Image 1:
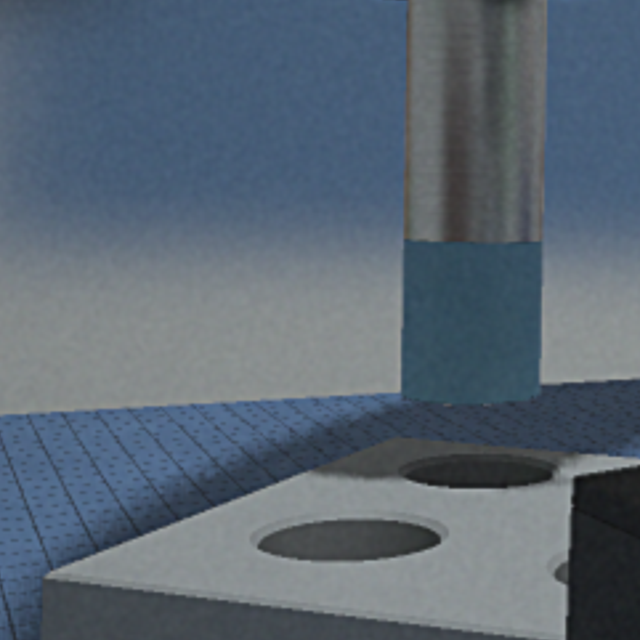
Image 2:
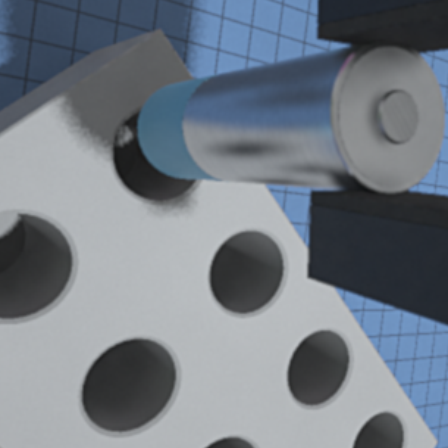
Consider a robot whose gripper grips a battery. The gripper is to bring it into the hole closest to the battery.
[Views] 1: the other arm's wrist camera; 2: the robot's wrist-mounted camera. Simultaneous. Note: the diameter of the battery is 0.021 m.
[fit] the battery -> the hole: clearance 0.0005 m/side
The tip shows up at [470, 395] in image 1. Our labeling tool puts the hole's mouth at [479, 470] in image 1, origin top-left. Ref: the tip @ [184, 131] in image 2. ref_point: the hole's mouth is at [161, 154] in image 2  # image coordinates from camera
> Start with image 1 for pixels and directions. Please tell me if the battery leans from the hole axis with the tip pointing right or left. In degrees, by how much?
right, 1 degree

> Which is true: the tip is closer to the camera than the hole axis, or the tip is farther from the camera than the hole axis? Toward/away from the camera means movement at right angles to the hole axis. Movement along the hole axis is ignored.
farther

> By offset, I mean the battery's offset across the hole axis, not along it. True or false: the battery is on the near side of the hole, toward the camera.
False

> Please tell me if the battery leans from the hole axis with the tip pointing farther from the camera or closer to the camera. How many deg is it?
closer, 1 degree

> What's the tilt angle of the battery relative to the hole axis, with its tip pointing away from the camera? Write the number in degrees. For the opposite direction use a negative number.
-1
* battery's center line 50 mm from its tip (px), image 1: [476, 66]
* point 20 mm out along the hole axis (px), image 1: [483, 336]
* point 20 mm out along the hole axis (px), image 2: [198, 156]
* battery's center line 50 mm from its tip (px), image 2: [311, 122]
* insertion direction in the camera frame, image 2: [-0.64, -0.07, 0.77]
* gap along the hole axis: 10 mm
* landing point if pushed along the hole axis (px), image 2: [166, 131]
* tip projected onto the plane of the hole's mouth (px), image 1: [469, 462]

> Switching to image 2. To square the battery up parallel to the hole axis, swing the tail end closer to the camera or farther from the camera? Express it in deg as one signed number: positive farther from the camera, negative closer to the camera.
0

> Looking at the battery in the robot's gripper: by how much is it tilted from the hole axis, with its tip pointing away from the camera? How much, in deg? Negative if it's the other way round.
0
